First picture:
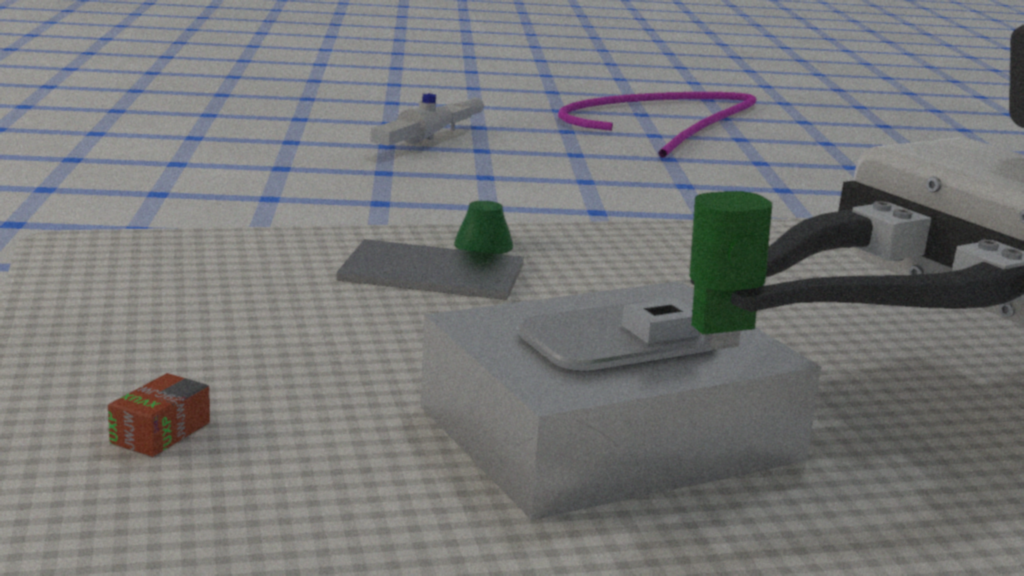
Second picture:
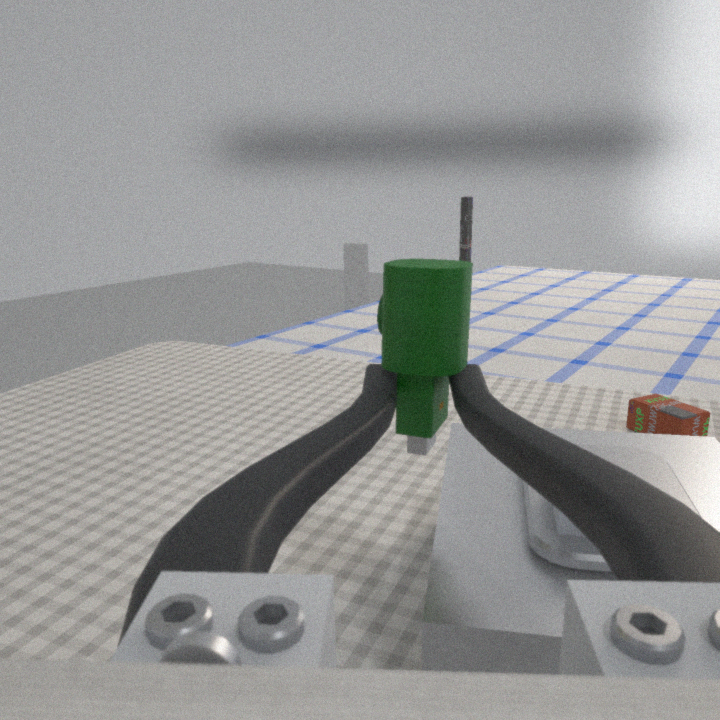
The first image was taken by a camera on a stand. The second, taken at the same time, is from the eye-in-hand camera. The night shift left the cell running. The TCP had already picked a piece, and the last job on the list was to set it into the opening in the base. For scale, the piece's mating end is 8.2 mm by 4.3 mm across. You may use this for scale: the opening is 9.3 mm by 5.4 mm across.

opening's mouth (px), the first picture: x=663, y=310
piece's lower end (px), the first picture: x=721, y=345
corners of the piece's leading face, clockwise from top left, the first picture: x=704, y=344, x=731, y=341, x=738, y=346, x=711, y=349
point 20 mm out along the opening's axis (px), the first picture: x=670, y=244
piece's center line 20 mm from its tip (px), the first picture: x=727, y=274
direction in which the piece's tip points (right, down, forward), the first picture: [-0.02, 0.93, 0.35]
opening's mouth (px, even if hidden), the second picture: x=591, y=486
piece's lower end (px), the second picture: x=421, y=448
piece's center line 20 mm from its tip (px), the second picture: x=425, y=358
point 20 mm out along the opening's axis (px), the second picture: x=600, y=392
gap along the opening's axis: 3.9 mm
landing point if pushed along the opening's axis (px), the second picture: x=421, y=464
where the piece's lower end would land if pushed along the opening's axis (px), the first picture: x=719, y=358
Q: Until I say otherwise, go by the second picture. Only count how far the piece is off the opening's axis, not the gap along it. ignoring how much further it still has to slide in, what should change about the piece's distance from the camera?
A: make it closer
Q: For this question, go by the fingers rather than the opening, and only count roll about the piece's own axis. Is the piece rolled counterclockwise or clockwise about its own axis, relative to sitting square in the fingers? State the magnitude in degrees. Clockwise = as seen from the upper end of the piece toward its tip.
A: clockwise, 17°
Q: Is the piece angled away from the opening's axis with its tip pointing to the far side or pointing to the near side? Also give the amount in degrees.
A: near side, 2°
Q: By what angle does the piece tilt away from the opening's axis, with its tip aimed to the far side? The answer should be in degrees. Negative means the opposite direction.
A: -2
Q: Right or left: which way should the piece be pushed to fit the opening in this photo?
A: It should be pushed to the right.
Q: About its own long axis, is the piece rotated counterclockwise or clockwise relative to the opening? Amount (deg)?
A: clockwise, 10°
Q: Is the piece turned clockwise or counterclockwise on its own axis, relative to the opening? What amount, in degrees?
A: clockwise, 10°
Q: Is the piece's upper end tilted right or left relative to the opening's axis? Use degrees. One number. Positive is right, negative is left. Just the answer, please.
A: 1
